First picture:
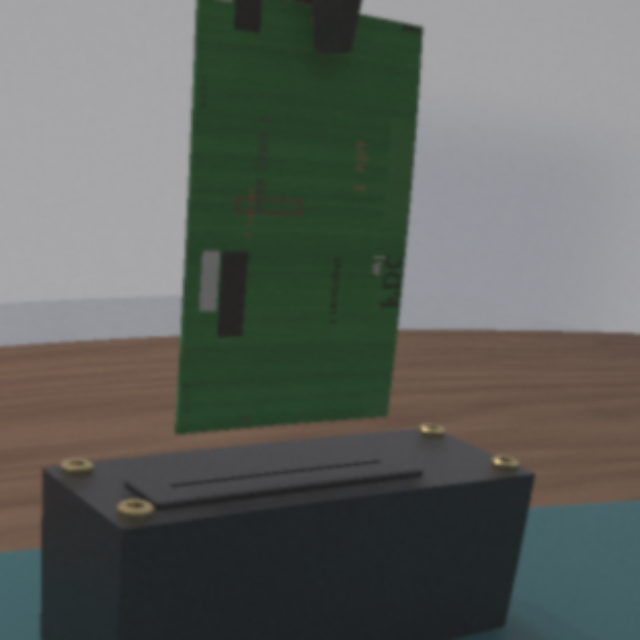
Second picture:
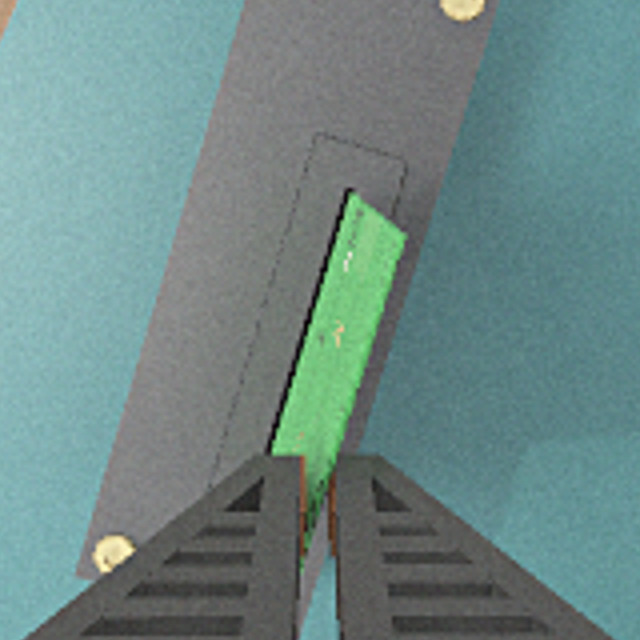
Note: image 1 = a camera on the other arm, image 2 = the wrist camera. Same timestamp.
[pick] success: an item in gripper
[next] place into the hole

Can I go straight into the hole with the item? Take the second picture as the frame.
Yes. It's lined up and straight, so guide it straight in.
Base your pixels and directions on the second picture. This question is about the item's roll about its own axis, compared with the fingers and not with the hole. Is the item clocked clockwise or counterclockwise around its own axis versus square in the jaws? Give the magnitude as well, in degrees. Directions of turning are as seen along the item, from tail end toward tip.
17 degrees clockwise
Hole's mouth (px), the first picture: [283, 472]
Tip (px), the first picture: [288, 424]
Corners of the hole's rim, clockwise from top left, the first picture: [172, 484], [376, 460], [381, 462], [175, 487]
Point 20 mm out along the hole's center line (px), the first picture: [291, 380]
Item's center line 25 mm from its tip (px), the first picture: [298, 306]
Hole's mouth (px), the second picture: [299, 355]
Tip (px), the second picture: [301, 365]
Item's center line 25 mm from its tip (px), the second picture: [305, 393]
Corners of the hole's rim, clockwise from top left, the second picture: [344, 192], [354, 195], [255, 515], [245, 512]
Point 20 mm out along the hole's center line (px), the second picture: [302, 375]
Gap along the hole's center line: 10.6 mm
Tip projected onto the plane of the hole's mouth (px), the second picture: [299, 355]
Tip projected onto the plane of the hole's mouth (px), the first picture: [283, 472]
